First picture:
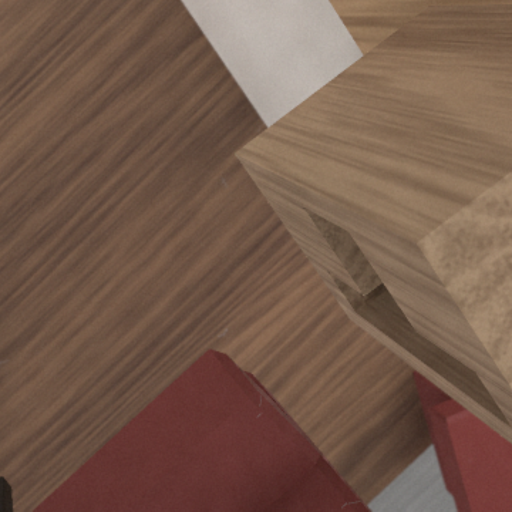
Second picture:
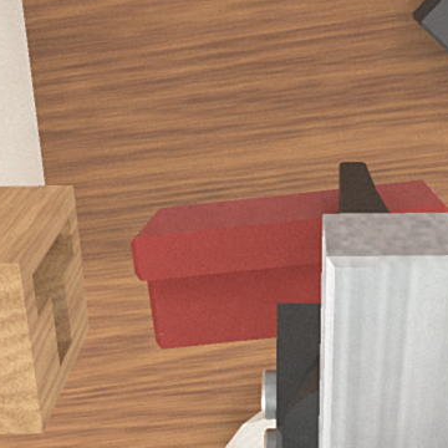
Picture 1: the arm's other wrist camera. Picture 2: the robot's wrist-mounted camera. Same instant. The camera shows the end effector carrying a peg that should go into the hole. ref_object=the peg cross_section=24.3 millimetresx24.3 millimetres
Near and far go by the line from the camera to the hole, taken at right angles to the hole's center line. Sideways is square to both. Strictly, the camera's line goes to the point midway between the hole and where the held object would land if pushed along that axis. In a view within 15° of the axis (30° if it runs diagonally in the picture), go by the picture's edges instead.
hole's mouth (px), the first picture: (374, 291)
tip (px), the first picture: (284, 415)
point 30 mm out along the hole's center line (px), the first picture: (188, 432)
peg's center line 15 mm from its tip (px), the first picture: (197, 494)
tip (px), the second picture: (150, 282)
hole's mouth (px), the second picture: (59, 300)
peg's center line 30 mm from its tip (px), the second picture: (303, 266)
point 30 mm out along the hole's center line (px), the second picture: (209, 299)
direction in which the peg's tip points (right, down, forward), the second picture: [-0.99, 0.11, 0.04]
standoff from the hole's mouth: 18.8 mm
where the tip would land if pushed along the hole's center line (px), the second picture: (54, 283)
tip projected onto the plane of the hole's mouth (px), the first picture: (402, 325)

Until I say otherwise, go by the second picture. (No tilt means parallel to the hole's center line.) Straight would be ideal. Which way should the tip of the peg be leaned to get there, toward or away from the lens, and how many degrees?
Toward the lens, 3°

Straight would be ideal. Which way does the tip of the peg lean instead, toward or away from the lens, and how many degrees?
Away from the lens, 3°

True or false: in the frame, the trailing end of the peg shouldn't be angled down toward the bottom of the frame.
False

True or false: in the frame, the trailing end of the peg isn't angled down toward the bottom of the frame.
True

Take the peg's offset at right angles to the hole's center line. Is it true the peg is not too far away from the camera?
Yes

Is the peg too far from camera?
No

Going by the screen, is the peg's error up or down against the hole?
The error is up on the screen.

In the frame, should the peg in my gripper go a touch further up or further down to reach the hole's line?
down

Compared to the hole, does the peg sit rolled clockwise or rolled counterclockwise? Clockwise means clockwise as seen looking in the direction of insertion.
clockwise
